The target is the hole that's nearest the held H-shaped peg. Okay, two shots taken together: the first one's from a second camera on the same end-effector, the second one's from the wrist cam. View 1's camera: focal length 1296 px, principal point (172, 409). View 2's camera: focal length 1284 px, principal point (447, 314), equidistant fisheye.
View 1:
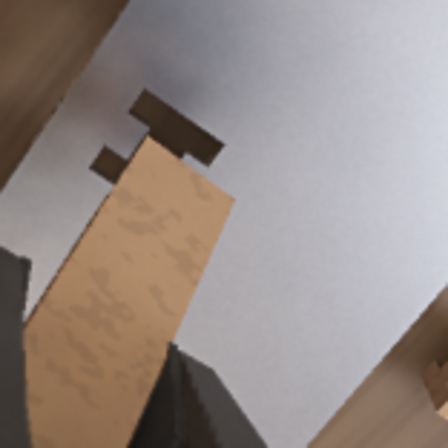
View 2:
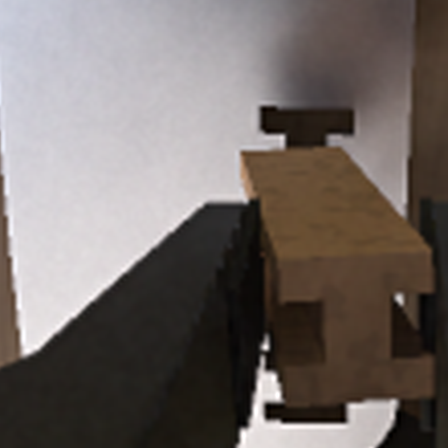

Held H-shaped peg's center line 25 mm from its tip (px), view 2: (312, 239)
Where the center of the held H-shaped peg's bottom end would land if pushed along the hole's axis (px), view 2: (301, 149)
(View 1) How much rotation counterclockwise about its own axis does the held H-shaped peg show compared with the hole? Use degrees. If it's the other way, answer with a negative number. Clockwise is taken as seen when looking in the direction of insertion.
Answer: +2
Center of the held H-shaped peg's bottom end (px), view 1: (163, 206)
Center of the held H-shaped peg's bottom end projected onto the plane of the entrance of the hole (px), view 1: (159, 161)
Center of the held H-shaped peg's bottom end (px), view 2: (292, 198)
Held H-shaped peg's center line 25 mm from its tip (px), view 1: (111, 301)
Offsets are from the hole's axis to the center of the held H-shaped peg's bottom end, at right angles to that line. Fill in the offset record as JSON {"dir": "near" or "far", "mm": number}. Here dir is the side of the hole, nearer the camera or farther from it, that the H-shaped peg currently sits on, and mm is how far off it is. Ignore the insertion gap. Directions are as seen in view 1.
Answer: {"dir": "far", "mm": 1}
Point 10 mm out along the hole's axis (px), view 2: (301, 178)
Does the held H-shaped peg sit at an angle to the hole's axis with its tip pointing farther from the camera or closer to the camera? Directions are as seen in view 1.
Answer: Closer
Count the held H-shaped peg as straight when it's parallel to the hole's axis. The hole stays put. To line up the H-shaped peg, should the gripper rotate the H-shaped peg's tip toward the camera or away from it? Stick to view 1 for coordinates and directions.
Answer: Rotate the tip 4° away from the camera.
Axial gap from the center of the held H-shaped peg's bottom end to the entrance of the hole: 18 mm
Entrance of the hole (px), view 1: (156, 156)
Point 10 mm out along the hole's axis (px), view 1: (158, 180)
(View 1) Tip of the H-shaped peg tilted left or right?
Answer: Right
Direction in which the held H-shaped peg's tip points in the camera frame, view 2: [-0.21, -0.27, 0.94]
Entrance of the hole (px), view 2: (306, 151)
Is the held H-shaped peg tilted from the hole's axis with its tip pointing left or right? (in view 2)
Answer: Left
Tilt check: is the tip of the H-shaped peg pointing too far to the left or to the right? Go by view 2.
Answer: left
